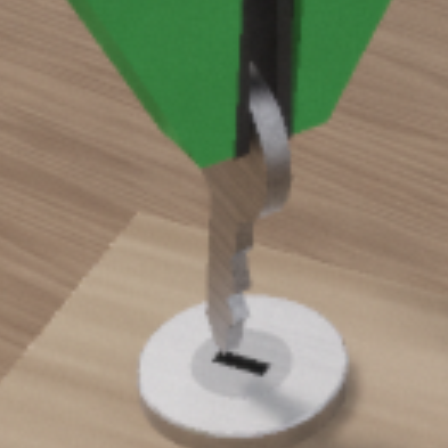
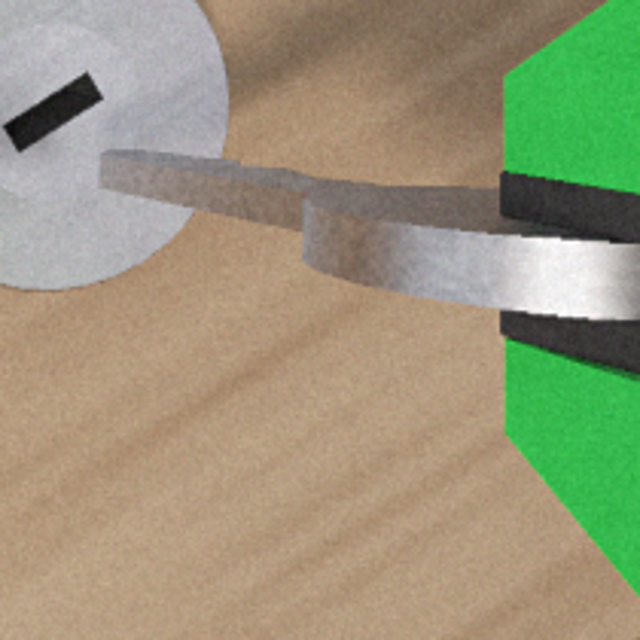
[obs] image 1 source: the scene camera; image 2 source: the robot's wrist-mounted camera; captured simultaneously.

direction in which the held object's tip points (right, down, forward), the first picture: [0.08, 0.59, 0.80]
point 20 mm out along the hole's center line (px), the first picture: (234, 242)
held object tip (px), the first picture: (227, 345)
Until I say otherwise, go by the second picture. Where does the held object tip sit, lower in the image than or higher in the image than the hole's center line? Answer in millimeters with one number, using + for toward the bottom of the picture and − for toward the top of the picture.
+2.3
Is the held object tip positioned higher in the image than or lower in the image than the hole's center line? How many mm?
lower, 2.3 mm
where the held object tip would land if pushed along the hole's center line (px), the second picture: (78, 151)
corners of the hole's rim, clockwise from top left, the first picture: (220, 349), (272, 364), (263, 376), (211, 361)
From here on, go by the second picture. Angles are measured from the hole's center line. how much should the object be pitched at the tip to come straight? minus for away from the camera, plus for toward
-3°
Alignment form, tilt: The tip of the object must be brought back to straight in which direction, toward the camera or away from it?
The tip must be brought back 3° away from the camera.
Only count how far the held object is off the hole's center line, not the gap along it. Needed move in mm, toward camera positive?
2.8 mm
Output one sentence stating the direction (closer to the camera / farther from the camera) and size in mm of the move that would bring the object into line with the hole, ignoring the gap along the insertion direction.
Move it 2.8 mm closer to the camera.
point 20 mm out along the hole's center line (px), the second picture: (215, 156)
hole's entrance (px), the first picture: (241, 363)
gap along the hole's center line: 6.0 mm
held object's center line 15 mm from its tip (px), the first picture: (231, 256)
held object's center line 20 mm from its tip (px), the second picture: (334, 205)
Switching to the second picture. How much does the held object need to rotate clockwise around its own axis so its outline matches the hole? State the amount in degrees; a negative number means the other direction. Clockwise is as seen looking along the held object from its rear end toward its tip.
-33
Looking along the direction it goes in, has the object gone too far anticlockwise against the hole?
No
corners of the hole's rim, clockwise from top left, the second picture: (1, 125), (87, 70), (104, 98), (18, 153)
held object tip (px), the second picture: (122, 165)
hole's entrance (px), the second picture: (52, 112)
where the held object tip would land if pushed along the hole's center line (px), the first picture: (229, 380)
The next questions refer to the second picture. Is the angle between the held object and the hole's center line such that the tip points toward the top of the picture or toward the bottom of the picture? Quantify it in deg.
down, 4 degrees
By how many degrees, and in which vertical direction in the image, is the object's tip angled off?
4° down
